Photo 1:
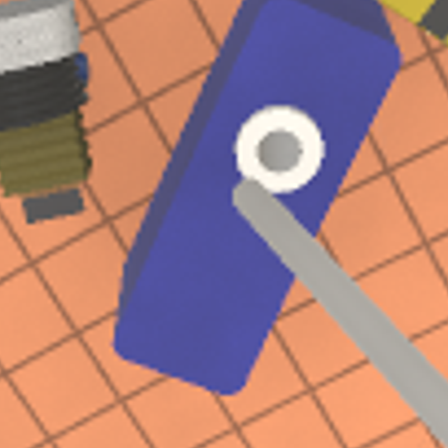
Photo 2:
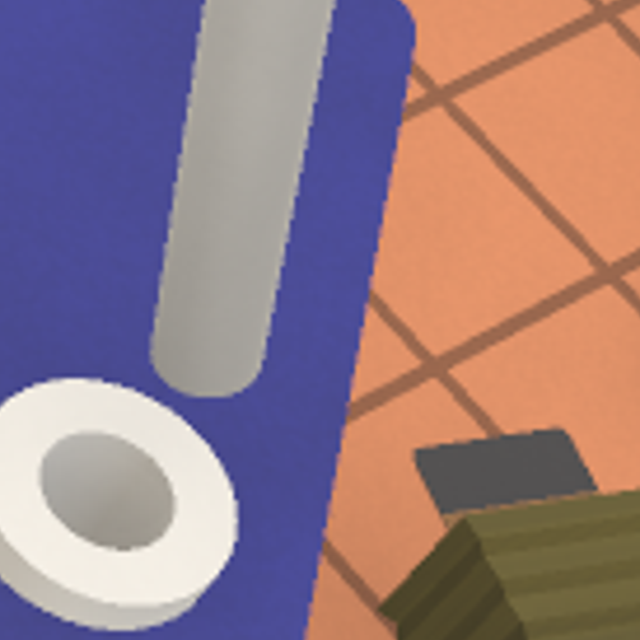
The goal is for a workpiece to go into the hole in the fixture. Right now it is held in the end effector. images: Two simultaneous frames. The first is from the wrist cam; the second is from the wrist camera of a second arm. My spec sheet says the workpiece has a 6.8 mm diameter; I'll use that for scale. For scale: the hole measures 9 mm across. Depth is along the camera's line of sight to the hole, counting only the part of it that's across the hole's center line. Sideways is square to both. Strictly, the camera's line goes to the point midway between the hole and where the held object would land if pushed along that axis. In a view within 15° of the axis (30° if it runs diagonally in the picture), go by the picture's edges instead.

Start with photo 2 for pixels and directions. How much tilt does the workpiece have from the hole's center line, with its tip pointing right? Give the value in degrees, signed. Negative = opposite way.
14
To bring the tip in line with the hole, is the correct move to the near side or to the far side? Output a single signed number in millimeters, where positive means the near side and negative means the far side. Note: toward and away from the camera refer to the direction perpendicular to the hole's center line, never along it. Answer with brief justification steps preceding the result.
Photo 2: tip at (206,353), hole at (107,490)
Photo 1: tip at (248,194), hole at (279,151)
Let g be the gap along the axis, d the offset away from photo 2's camera, and s the offset to the right in photo 2
s ≈ -0.2 mm
In photo 2 it looks 10.8 mm out along the axis: 0.63 g + 0.78 d = 10.8
In photo 1 it looks -6.8 mm across the axis (right is positive): -0.75 d - 0.66 s = -6.8
Solving: g = 5.7 mm, d = 9.2 mm
=> 9.2
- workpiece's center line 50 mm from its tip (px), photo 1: (340,296)
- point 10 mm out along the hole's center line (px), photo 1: (280,167)
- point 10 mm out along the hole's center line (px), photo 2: (169,409)
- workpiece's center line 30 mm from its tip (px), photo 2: (256,70)
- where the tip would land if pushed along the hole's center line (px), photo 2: (170,400)
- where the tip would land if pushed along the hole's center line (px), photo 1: (248,185)
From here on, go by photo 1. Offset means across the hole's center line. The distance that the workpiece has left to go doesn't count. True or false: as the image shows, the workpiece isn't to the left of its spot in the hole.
False
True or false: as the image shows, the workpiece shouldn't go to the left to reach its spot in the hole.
True
